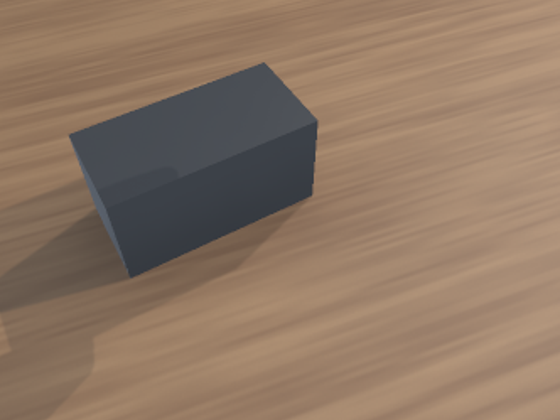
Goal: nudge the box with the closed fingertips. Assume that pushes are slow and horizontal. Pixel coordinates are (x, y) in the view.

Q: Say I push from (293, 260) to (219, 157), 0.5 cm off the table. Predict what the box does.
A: It slides, and turns counterclockwise by about 55° (seen from above).
